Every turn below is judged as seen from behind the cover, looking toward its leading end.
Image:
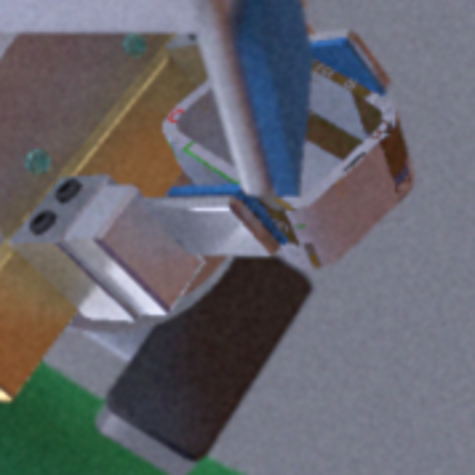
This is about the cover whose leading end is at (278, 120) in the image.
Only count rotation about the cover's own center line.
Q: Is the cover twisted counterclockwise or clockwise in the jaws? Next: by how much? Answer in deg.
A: counterclockwise, 15 degrees
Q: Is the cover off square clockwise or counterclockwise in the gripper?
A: counterclockwise
